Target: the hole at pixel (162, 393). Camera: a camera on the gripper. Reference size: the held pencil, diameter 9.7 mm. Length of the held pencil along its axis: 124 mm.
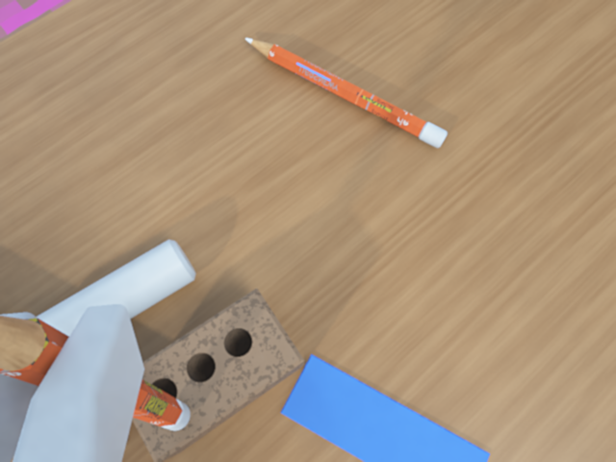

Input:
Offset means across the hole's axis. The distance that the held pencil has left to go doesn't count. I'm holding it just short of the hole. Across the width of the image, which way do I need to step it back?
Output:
To the left.

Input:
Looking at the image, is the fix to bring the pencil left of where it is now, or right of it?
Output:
The fix is to bring it left.

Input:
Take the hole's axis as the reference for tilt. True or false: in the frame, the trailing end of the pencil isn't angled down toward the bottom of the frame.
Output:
True

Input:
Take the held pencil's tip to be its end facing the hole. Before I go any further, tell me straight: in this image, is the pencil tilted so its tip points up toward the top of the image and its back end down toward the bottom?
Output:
No

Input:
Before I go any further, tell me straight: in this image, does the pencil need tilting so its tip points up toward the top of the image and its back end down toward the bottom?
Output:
Yes

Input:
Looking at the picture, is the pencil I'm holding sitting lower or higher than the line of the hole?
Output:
lower
